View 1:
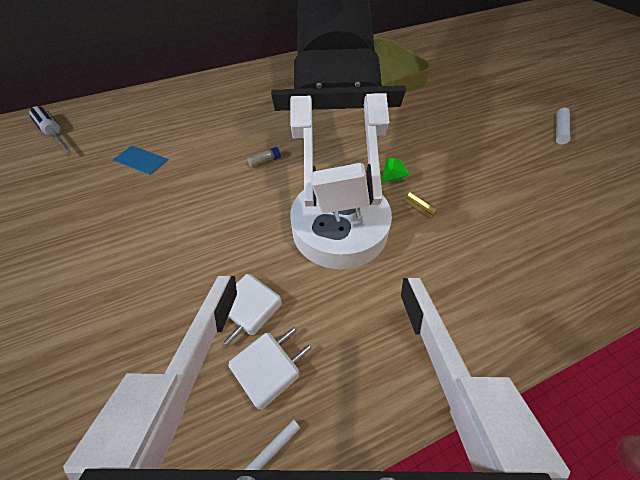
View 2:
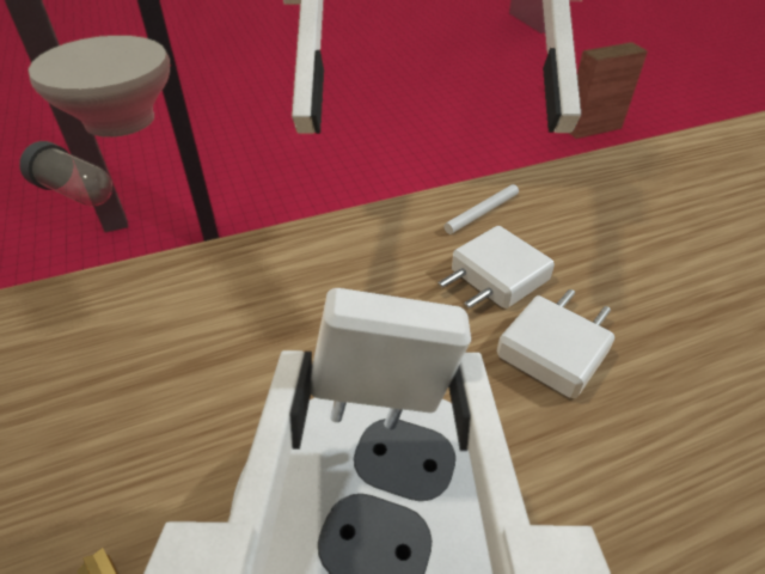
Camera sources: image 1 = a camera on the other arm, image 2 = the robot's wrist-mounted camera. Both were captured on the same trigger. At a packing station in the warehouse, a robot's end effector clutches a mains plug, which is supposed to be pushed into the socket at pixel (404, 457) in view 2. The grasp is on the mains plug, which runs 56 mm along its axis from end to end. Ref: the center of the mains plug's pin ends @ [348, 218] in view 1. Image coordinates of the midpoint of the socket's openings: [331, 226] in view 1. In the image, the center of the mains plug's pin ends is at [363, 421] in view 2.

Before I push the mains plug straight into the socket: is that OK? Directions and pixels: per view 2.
Not yet. Swing the mains plug's tail end 12° to the left, pivoting on its bottom. Roll it 19° clockwise, as seen from its tail end. Shift the mains plug 14.8 mm to the right and 4.3 mm nearer to the camera. Then push it straight in.
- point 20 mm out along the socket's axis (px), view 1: [331, 212]
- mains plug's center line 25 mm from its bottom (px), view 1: [343, 199]
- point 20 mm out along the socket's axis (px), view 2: [406, 427]
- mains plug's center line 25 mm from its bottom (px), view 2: [377, 378]
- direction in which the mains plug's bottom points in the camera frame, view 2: [-0.21, 0.71, 0.67]
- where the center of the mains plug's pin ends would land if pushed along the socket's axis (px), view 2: [363, 445]
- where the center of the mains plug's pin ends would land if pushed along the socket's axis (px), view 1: [347, 229]
